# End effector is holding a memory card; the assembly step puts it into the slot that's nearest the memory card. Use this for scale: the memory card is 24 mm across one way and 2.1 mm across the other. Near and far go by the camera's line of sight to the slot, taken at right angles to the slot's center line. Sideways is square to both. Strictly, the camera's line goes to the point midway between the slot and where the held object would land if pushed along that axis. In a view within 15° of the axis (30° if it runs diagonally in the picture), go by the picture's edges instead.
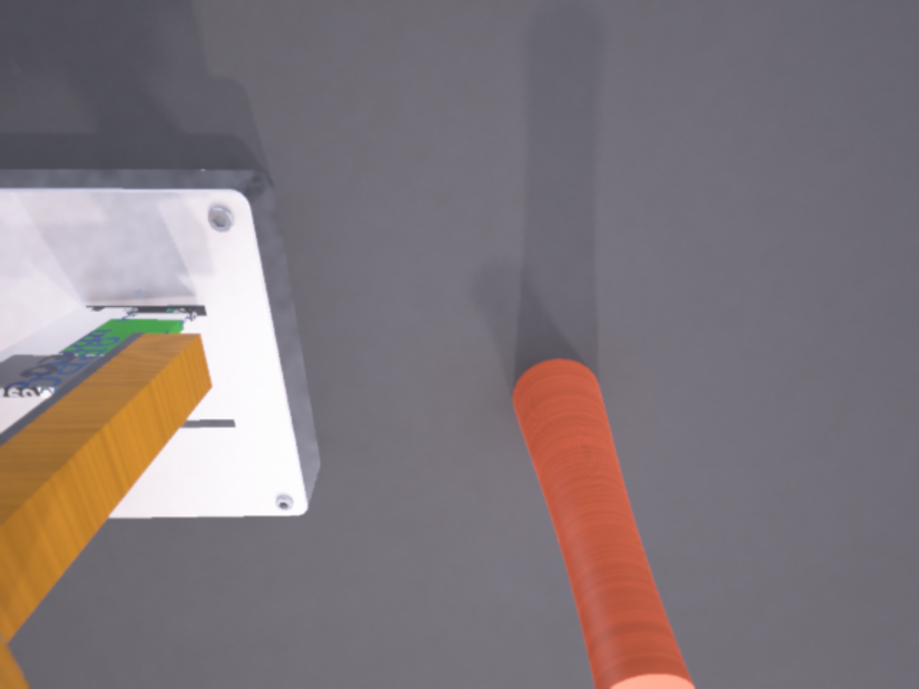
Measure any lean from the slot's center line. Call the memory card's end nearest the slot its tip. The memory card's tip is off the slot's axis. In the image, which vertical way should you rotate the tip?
Up
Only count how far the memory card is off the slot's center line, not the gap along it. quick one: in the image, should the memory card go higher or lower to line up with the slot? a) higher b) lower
b
